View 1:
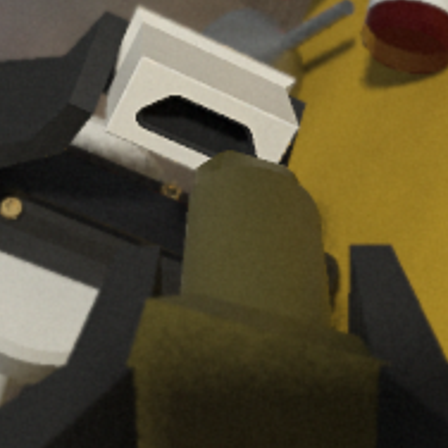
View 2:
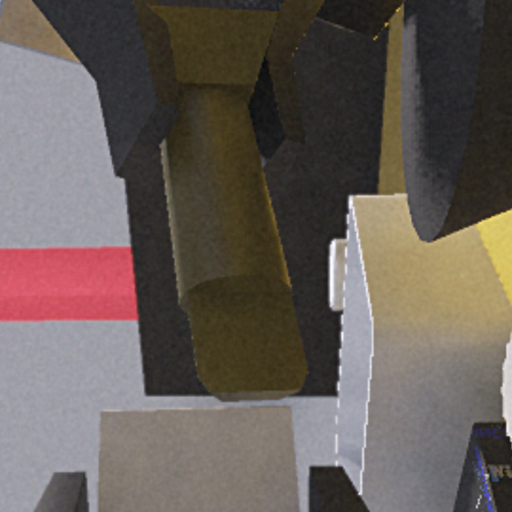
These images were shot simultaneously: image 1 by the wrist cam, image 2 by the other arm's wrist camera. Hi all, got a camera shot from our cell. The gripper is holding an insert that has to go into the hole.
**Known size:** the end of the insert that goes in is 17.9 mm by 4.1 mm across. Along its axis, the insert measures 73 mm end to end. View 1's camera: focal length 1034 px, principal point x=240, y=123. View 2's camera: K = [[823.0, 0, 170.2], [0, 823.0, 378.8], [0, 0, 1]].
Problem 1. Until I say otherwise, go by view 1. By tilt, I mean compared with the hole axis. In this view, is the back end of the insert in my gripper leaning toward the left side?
Yes

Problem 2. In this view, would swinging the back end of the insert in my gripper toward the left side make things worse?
Yes

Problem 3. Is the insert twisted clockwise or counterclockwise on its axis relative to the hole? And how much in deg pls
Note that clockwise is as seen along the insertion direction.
10 degrees counterclockwise

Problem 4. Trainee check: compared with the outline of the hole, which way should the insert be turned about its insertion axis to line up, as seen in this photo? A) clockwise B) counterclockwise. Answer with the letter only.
A

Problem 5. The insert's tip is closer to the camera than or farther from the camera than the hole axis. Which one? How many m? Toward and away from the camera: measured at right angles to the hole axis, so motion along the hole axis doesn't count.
0.0059 m farther

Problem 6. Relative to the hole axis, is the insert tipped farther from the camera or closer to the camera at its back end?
closer

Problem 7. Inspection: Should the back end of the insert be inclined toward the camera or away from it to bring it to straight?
The back end should be inclined 4° away from the camera.

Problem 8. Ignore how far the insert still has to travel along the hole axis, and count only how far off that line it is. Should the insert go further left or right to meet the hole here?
left

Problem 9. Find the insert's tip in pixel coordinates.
x=254, y=166

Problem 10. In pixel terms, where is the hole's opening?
x=202, y=130

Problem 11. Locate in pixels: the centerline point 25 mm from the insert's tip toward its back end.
x=254, y=234

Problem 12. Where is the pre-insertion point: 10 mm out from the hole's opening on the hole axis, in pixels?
x=205, y=155

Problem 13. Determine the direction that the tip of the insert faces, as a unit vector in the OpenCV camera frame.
[0.01, -0.33, 0.95]

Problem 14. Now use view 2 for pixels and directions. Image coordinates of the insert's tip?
x=253, y=396

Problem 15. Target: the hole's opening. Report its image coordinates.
x=195, y=425

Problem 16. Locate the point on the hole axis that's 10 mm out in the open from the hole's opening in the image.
x=194, y=368

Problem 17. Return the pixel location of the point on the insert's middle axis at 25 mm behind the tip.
x=230, y=265

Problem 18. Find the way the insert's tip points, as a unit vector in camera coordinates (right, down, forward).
[0.11, 0.88, -0.46]

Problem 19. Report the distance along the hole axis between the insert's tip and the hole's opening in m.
0.0046 m

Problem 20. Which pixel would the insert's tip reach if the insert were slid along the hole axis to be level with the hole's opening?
x=255, y=423

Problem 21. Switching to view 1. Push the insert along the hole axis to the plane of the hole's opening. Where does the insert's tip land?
x=251, y=155

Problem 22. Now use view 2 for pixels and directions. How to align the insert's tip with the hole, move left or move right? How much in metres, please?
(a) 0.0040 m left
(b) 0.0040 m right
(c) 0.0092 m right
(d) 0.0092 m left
d

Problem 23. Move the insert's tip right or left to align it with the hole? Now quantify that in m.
0.0092 m left
